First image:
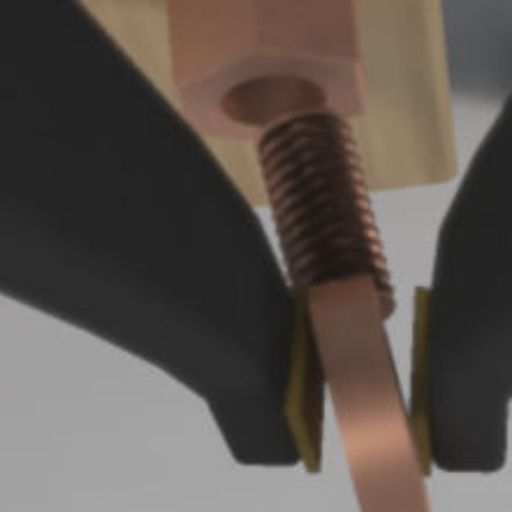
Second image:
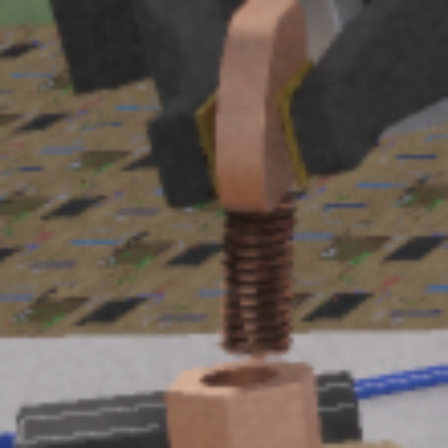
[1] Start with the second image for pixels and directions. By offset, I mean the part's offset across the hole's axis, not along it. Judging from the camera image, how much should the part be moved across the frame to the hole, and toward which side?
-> 2.0 mm toward the left
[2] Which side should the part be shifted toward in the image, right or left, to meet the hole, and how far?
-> Left, 2.0 mm
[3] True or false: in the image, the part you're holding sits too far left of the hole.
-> False
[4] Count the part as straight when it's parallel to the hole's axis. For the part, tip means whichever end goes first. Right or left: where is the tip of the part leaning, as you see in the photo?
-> left
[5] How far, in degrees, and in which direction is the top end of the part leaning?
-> 7° to the right
